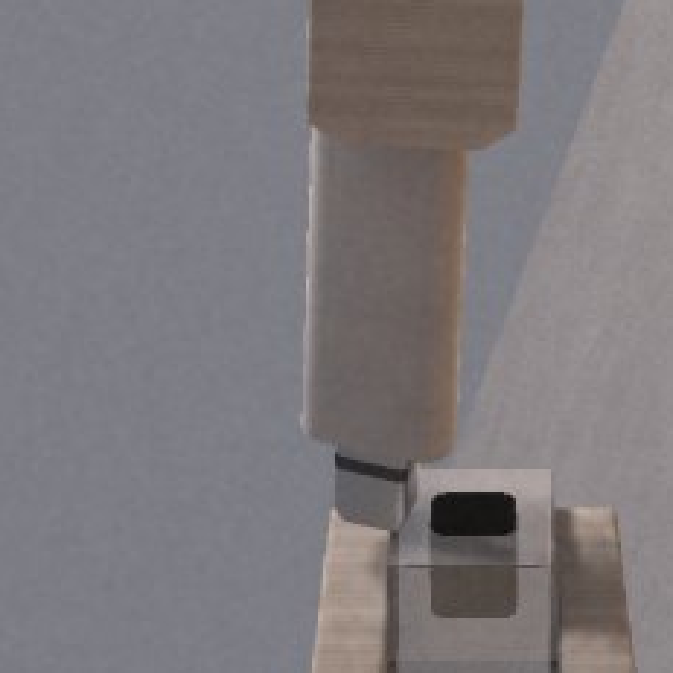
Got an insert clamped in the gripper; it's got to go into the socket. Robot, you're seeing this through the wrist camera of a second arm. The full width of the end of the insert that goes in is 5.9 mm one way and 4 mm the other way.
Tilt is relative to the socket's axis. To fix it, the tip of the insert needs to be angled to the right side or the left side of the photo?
It needs to be angled to the right side.
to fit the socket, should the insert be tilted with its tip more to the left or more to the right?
right
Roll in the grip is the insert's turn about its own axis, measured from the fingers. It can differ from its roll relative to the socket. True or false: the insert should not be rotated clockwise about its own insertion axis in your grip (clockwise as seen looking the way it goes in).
True
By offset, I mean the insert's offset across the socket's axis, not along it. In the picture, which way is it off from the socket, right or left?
left
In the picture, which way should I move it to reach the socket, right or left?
right
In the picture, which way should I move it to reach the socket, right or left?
right
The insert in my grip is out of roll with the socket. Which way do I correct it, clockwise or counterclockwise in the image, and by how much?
Counterclockwise, by 15°.
